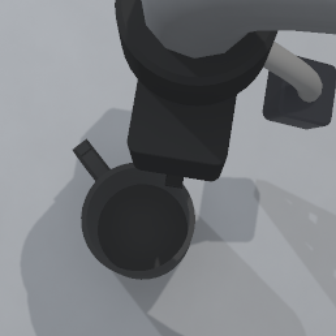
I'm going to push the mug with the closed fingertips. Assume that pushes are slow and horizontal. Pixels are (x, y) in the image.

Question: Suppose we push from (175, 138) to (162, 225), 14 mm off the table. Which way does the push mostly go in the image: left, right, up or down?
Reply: down

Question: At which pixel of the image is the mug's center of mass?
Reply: (135, 217)

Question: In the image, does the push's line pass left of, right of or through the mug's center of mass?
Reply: Right of it

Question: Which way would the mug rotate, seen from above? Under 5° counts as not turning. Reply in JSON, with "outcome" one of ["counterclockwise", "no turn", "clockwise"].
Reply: {"outcome": "clockwise"}
